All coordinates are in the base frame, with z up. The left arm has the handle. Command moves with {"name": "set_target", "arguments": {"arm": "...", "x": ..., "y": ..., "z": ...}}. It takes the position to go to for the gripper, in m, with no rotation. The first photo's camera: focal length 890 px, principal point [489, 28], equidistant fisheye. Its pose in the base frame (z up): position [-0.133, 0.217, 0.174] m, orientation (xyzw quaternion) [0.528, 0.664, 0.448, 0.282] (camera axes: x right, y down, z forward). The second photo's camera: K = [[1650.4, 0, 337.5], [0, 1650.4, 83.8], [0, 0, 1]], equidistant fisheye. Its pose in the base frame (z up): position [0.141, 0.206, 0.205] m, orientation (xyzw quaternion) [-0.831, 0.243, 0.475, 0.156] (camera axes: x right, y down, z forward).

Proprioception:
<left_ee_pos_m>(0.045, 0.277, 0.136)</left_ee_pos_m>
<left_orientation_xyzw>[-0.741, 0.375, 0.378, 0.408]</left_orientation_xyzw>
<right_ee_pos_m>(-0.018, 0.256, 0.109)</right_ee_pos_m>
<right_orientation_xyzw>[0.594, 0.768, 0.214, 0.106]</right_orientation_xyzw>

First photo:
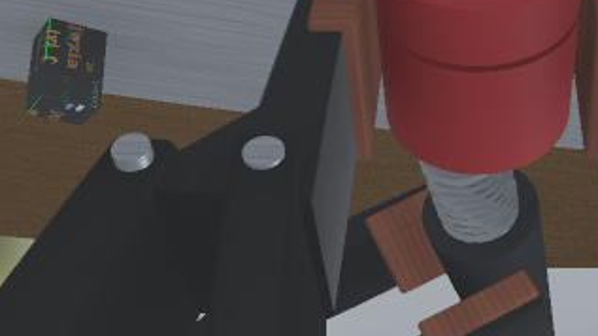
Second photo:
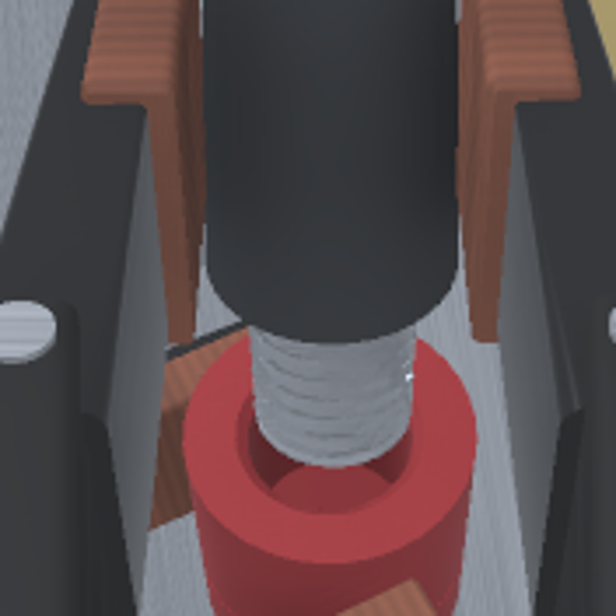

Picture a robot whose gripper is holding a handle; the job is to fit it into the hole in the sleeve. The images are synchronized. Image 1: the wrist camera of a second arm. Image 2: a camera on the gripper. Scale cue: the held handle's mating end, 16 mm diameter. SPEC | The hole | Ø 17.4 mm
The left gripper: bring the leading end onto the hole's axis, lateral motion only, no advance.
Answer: {"name": "set_target", "arguments": {"arm": "left", "x": 0.045, "y": 0.280, "z": 0.135}}

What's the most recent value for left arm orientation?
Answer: [-0.741, 0.375, 0.378, 0.408]

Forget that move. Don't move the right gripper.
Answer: {"name": "set_target", "arguments": {"arm": "right", "x": -0.018, "y": 0.256, "z": 0.109}}
